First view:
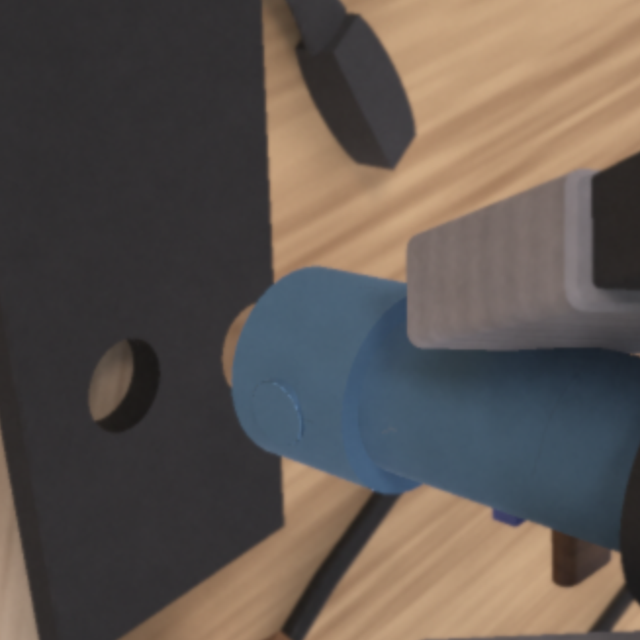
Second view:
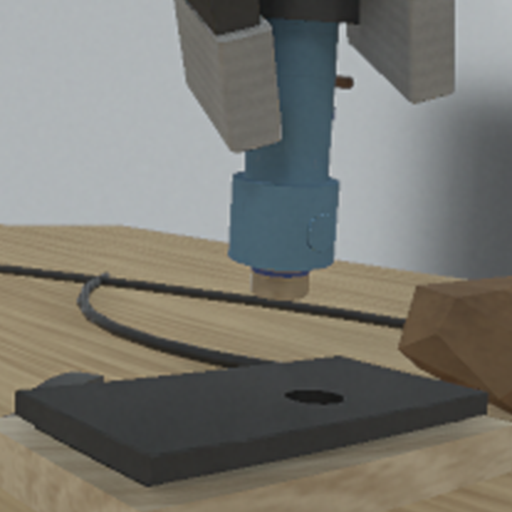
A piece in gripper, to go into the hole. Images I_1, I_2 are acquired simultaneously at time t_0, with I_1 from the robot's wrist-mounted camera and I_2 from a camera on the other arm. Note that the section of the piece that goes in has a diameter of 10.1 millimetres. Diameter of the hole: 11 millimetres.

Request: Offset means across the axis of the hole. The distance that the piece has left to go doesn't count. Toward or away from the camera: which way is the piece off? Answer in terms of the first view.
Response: Toward the camera

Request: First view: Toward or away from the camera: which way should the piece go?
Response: Away from the camera

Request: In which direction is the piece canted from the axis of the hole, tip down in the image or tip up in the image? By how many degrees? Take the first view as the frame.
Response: down, 1°

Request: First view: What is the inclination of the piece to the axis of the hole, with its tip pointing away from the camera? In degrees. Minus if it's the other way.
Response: 8

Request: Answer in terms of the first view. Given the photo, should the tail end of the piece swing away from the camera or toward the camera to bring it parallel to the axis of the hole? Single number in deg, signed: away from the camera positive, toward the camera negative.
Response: 8
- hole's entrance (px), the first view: (125, 386)
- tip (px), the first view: (259, 349)
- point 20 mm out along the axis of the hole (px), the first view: (260, 438)
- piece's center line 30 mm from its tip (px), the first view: (515, 421)
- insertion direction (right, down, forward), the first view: [-0.66, -0.33, 0.67]
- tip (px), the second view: (278, 292)
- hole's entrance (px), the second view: (315, 396)
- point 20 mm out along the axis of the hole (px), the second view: (323, 286)
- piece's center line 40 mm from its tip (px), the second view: (294, 56)
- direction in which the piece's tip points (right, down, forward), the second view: [-0.07, 0.98, 0.18]
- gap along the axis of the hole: 18.9 mm
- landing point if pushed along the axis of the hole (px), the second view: (271, 400)
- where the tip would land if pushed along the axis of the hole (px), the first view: (128, 306)

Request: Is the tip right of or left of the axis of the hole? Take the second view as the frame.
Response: left

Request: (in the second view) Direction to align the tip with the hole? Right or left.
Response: right
